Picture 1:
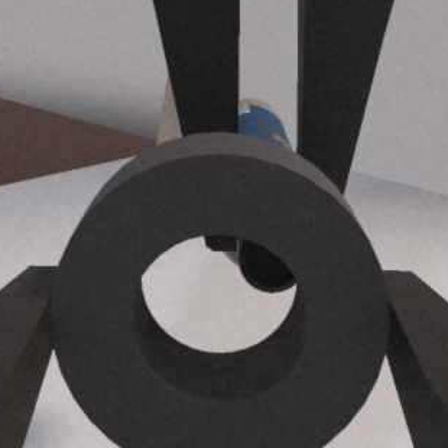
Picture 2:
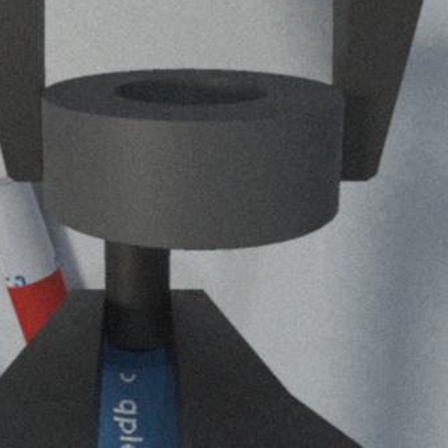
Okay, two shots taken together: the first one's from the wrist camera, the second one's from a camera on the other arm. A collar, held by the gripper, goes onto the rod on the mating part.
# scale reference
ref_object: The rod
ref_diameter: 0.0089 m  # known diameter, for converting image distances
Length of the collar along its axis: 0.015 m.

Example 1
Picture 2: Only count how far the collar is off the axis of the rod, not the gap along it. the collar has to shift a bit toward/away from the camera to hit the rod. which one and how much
toward, 2.3 mm

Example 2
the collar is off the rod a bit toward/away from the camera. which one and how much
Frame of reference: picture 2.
away, 2.3 mm

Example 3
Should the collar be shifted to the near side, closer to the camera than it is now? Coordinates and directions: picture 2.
Yes

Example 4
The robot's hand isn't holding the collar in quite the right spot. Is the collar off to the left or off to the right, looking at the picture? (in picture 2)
It's off to the right.
